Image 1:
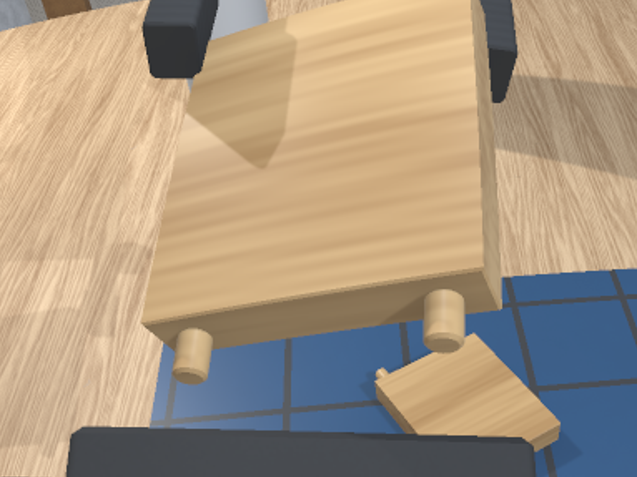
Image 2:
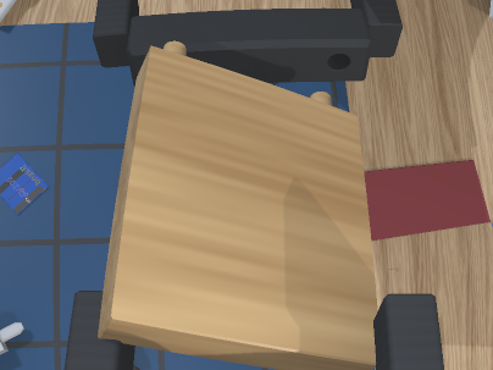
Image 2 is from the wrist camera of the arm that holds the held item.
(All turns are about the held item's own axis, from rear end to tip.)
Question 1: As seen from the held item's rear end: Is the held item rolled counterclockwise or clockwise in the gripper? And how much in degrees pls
Clockwise, 25.3 deg
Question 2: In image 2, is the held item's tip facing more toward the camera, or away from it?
Away
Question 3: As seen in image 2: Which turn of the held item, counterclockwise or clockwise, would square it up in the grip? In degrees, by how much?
Counterclockwise, 25.3 deg
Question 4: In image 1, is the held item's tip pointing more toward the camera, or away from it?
Toward
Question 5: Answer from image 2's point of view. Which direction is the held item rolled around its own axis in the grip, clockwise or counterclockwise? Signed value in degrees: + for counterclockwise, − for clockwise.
-25.3
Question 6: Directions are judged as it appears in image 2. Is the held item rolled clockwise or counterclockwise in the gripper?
Clockwise
